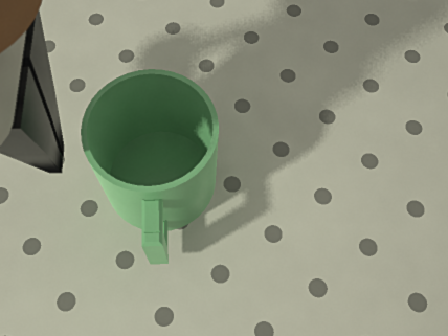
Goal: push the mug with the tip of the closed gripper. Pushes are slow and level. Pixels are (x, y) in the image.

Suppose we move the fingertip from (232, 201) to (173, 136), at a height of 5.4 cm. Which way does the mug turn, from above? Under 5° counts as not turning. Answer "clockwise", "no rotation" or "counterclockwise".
counterclockwise
